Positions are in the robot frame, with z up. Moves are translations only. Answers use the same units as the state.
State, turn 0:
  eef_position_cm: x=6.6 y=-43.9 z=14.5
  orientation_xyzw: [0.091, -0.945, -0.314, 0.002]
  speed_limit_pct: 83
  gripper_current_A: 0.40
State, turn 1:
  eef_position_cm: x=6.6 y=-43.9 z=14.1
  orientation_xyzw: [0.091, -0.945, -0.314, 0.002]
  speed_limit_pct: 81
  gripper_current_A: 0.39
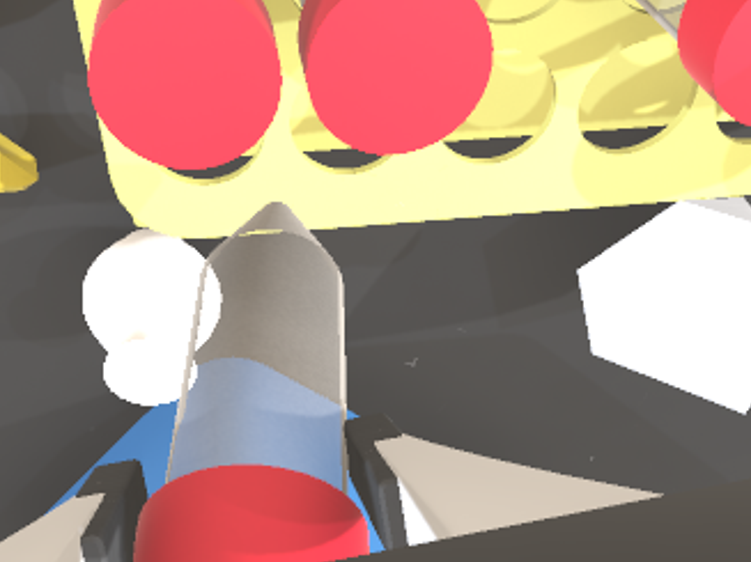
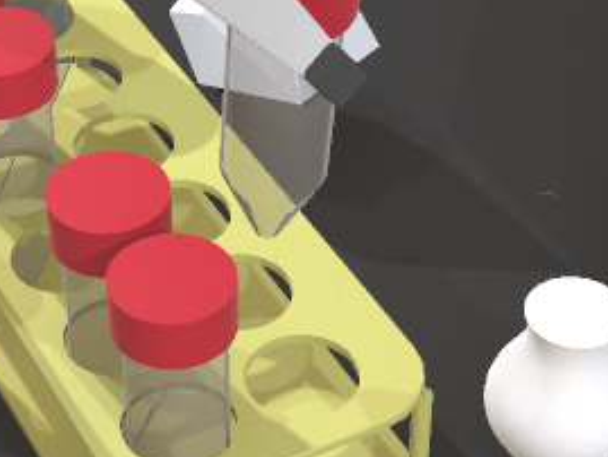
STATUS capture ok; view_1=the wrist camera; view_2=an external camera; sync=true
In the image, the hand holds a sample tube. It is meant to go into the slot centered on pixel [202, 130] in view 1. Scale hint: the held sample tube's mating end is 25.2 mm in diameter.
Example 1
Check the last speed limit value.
81%
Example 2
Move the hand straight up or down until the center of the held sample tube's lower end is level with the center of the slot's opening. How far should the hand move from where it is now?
x=0.0 y=0.0 z=-3.9
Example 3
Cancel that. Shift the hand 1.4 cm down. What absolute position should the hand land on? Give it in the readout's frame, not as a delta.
x=6.6 y=-43.9 z=12.7
